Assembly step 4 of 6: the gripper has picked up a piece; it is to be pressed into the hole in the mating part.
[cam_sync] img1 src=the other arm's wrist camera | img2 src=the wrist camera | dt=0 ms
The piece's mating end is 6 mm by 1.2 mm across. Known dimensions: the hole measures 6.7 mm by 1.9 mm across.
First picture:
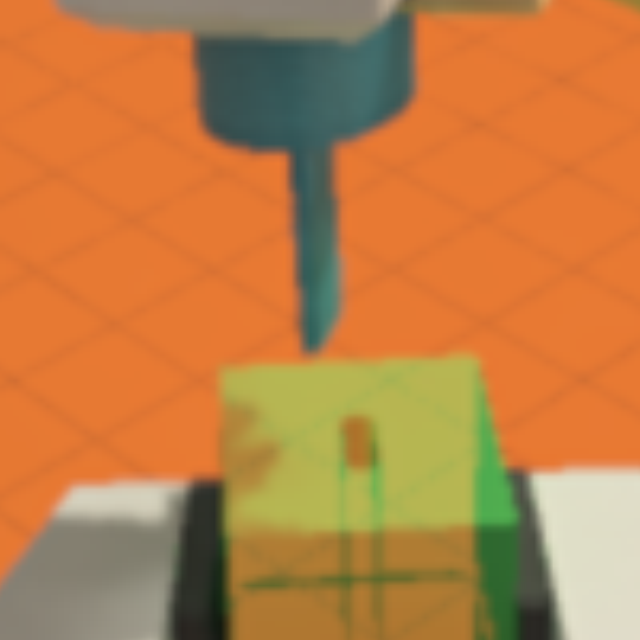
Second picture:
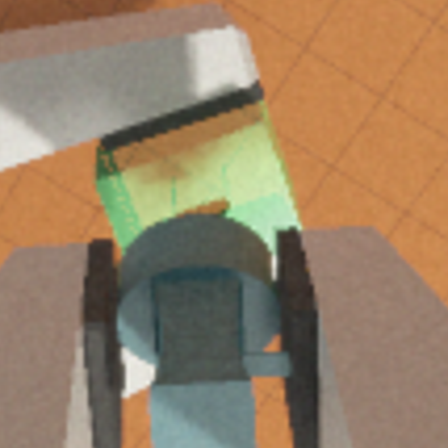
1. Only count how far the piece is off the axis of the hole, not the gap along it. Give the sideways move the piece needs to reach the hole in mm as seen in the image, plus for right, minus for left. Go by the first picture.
+2 mm

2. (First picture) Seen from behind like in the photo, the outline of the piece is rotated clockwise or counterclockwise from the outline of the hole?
clockwise
